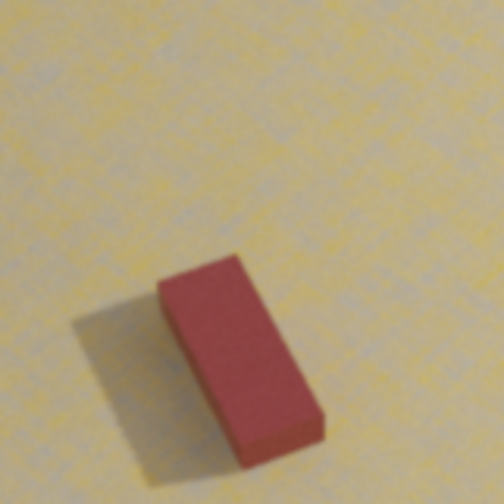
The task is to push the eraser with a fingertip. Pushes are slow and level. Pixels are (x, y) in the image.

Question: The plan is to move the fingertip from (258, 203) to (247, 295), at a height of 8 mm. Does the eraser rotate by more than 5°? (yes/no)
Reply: yes
